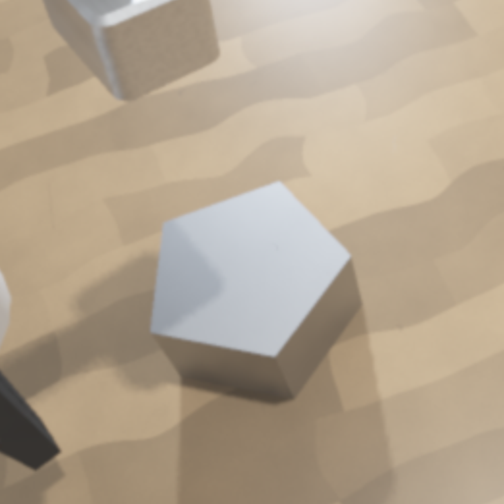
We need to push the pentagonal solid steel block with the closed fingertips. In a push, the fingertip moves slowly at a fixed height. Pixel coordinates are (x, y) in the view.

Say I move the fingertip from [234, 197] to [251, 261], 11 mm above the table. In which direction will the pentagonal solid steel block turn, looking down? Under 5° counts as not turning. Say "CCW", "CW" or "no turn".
no turn
